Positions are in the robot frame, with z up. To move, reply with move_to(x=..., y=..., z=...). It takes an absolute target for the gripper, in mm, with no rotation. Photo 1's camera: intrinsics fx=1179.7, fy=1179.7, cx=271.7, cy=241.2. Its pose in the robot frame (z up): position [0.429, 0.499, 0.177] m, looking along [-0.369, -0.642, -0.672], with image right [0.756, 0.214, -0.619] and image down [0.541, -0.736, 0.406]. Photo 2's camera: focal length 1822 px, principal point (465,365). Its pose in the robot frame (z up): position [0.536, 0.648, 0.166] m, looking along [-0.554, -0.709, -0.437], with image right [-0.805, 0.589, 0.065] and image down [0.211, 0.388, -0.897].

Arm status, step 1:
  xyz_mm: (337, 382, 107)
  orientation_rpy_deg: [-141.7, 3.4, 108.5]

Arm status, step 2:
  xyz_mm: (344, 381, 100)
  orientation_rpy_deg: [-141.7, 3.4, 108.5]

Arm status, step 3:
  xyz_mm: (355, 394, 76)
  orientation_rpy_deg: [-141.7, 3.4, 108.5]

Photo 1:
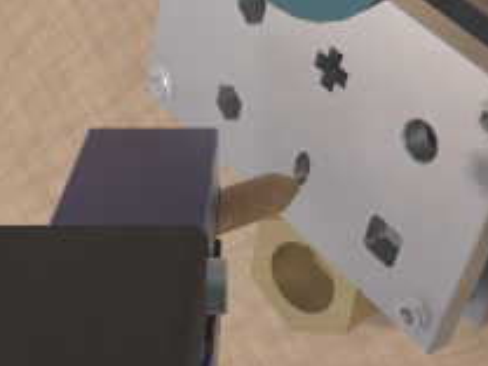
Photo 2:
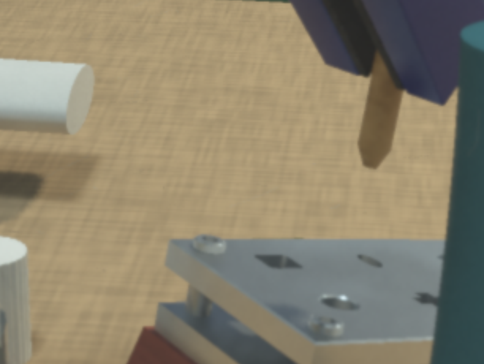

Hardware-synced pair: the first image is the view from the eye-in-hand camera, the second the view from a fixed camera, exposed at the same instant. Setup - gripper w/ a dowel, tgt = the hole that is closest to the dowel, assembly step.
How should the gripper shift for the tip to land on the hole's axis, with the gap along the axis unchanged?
move_to(x=356, y=395, z=76)
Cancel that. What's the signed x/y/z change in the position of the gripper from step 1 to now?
(18, 12, -31)
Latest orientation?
[-141.7, 3.4, 108.5]
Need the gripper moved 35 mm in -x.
move_to(x=320, y=394, z=76)
